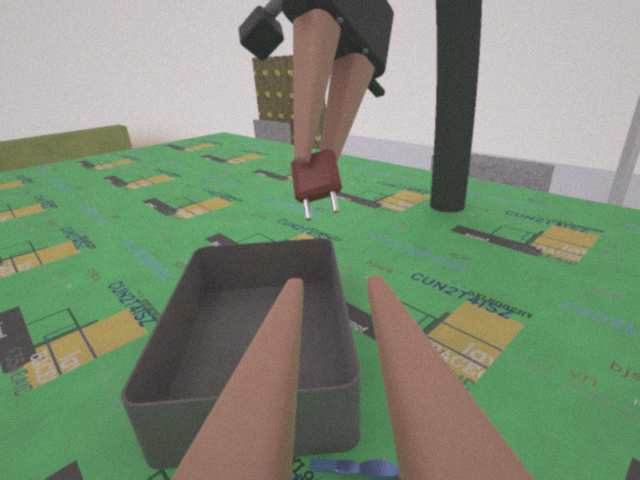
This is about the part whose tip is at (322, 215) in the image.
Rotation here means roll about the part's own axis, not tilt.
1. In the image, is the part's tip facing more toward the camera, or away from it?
Toward
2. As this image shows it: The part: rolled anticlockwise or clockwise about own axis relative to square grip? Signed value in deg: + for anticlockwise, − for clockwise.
-22
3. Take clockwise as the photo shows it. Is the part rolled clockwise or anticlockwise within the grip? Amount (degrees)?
Clockwise, 22 degrees
